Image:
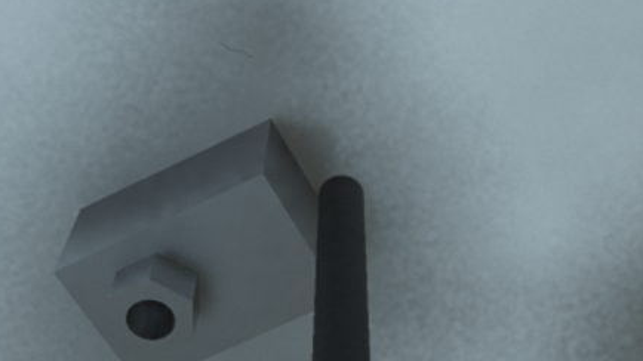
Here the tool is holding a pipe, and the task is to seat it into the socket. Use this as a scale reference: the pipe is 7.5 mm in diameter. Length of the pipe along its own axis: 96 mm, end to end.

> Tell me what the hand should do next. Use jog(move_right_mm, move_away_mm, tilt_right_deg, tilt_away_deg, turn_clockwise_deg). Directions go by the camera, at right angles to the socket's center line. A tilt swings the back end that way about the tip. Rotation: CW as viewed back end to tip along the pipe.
jog(-28.6, 30.6, 0, 0, 0)
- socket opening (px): (150, 320)
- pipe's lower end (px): (341, 195)
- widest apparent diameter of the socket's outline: 50 px
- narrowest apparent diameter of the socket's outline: 40 px
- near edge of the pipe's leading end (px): (345, 175)
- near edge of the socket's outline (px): (152, 299)
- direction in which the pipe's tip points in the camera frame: [-0.06, -0.45, 0.89]
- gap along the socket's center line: 1.2 mm
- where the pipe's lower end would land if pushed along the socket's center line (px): (341, 192)
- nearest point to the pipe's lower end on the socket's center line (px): (149, 324)
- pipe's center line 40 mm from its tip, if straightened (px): (341, 336)
